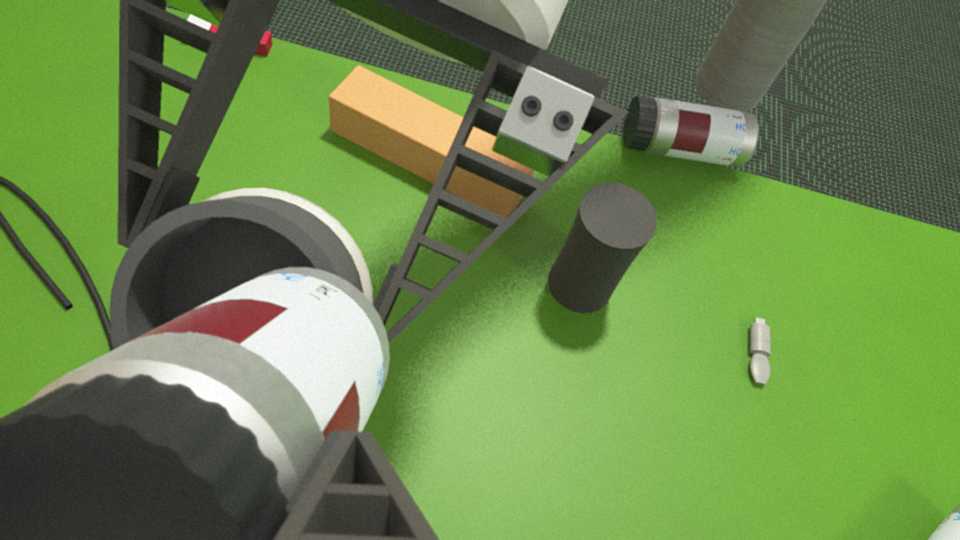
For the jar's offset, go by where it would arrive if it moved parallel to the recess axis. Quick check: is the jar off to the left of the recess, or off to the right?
It's off to the right.

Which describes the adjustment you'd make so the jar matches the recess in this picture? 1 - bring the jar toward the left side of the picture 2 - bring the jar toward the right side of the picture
1

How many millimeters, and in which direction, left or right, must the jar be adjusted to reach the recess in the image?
16.9 mm, left

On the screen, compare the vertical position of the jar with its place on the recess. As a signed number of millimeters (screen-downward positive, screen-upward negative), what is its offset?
+6.1 mm

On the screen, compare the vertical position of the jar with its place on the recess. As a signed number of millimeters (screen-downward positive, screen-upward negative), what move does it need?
-6.1 mm

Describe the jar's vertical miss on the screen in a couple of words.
Too far down
